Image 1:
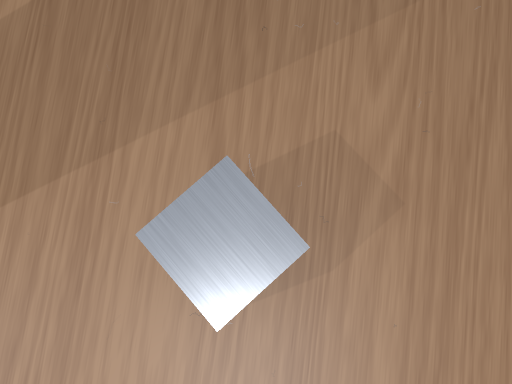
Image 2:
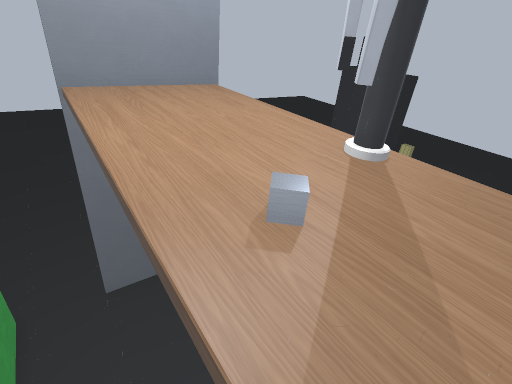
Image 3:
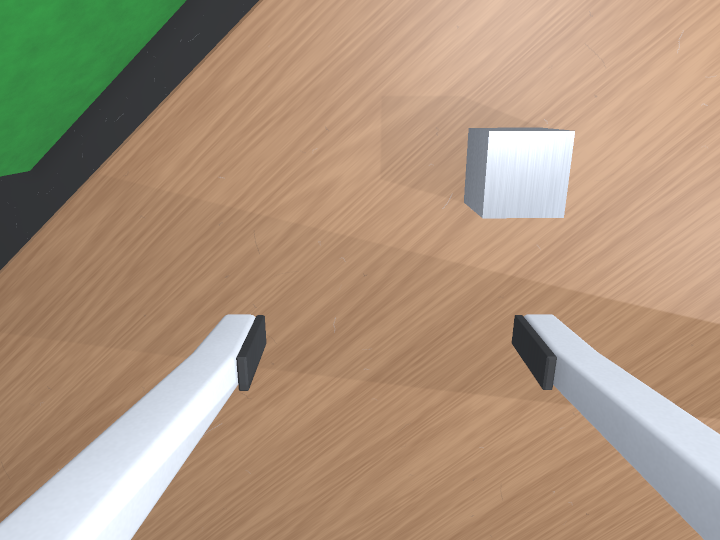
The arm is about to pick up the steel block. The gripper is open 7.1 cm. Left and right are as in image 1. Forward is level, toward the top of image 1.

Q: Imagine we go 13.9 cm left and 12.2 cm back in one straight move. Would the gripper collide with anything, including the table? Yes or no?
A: No
